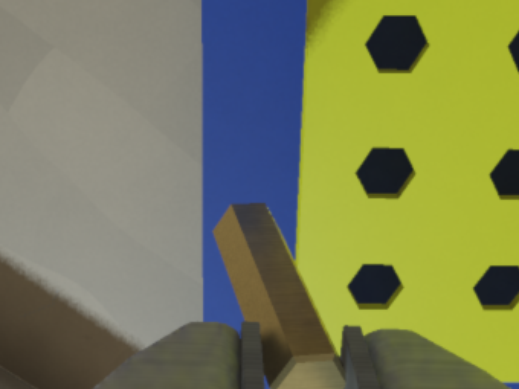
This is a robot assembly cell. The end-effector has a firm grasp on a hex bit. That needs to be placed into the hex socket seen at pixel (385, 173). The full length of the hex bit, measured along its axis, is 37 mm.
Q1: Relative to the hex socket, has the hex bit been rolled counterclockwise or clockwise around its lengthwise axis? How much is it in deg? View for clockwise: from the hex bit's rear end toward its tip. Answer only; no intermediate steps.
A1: clockwise, 1.8°

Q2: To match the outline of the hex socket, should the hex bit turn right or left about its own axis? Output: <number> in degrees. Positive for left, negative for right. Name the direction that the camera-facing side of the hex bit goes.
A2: 1.8

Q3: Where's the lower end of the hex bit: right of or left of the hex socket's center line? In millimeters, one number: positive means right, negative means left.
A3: -22.6

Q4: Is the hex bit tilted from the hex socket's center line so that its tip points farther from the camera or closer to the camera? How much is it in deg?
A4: closer, 9.1°

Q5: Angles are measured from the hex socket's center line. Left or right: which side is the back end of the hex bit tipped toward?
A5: Right

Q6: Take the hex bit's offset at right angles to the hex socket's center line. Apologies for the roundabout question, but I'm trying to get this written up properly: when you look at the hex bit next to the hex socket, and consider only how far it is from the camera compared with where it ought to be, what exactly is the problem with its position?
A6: It's too close to the camera

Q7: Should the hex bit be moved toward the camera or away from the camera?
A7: away from the camera
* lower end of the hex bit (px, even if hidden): (245, 227)
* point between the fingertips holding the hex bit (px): (298, 357)
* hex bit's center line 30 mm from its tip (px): (296, 350)
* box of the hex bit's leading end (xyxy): [218, 204, 272, 250]
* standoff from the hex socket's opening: 27.3 mm
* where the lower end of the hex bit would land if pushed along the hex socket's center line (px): (242, 163)
